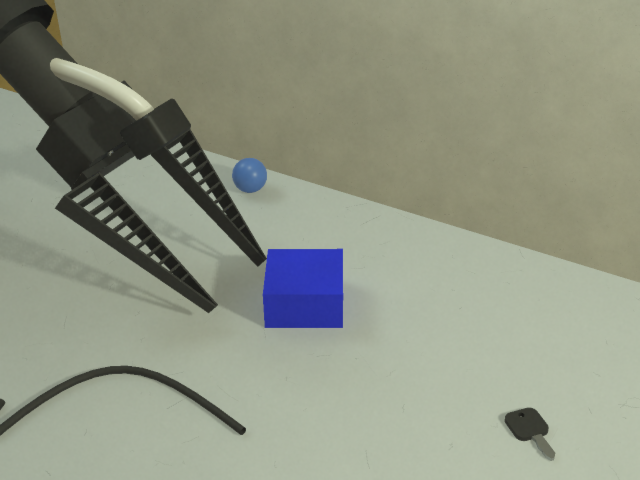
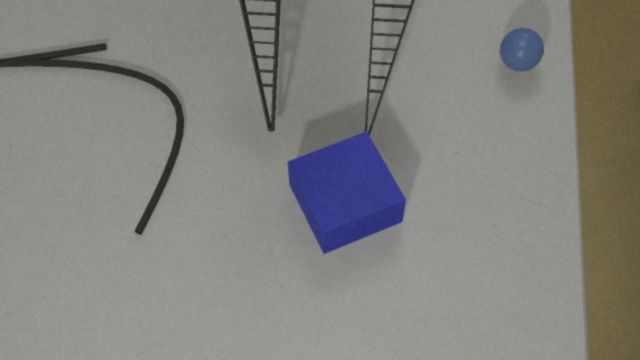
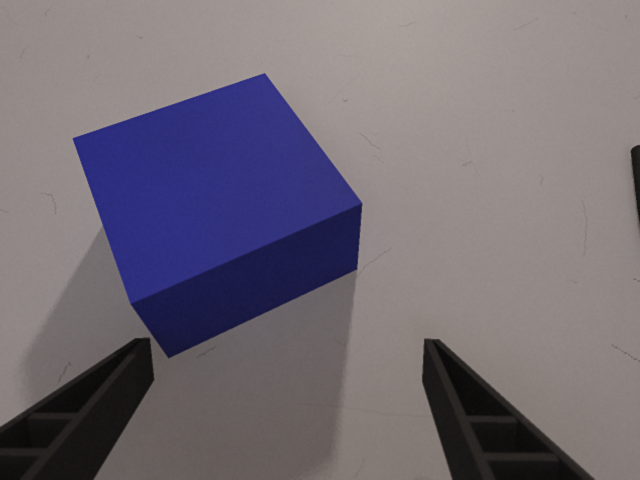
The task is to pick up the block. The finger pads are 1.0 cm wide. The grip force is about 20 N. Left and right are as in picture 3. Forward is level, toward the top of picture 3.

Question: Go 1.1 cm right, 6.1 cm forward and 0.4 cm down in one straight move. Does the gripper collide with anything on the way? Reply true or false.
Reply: true
